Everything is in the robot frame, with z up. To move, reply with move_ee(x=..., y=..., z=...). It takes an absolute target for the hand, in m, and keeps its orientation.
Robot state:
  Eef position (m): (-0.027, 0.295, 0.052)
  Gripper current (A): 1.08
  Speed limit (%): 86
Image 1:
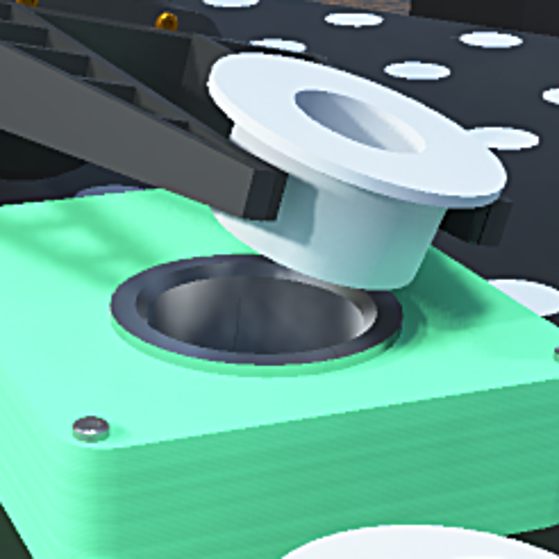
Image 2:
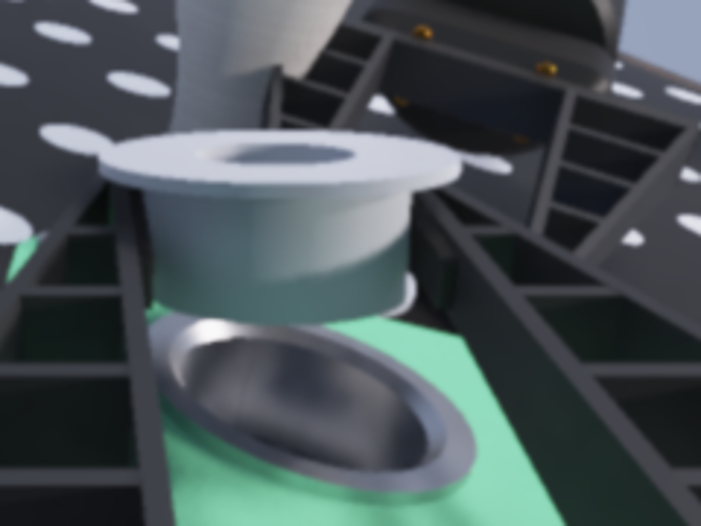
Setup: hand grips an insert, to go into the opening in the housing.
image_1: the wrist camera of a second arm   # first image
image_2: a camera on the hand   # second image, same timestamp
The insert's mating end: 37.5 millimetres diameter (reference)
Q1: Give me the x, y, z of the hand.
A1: (-0.027, 0.295, 0.052)

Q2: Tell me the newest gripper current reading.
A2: 1.08 A

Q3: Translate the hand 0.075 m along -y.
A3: move_ee(x=-0.027, y=0.220, z=0.052)
